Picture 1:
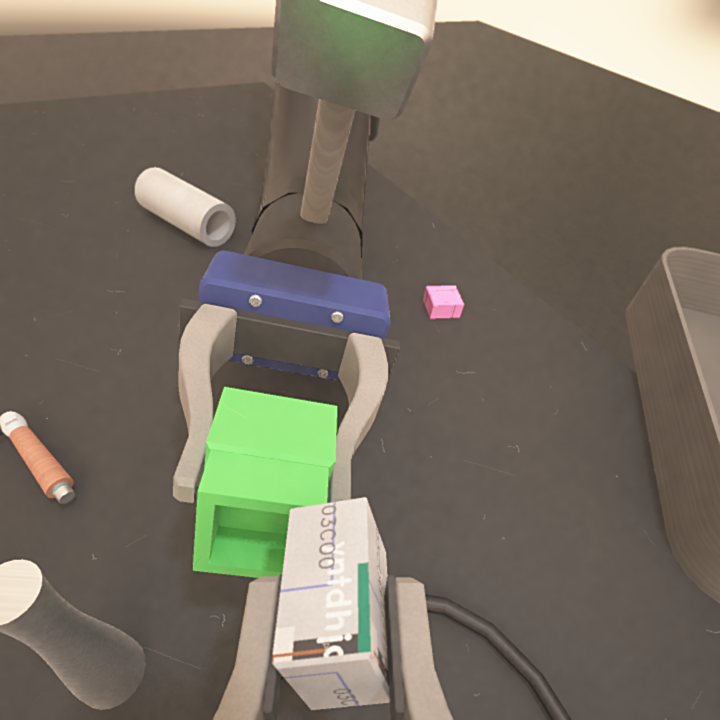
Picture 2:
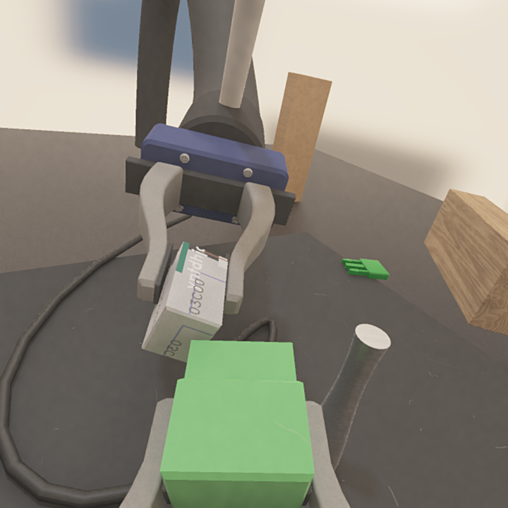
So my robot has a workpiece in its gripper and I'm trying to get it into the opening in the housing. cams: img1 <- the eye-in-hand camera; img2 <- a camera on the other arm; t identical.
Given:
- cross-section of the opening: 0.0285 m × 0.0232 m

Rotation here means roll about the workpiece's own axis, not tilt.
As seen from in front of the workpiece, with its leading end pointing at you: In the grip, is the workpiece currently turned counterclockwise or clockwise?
clockwise
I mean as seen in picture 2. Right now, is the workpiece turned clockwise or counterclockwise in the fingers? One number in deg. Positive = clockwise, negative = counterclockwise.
15
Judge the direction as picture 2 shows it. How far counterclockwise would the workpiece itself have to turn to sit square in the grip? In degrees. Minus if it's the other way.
15
